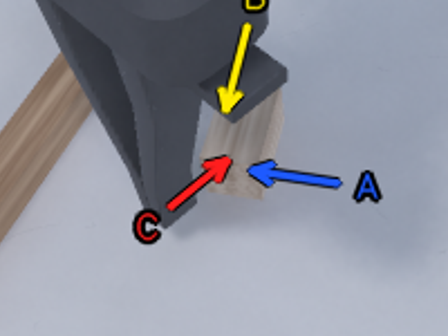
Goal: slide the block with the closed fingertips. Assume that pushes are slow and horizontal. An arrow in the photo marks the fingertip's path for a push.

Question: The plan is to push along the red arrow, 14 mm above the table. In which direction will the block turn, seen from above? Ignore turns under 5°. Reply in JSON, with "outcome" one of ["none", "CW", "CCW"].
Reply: {"outcome": "none"}
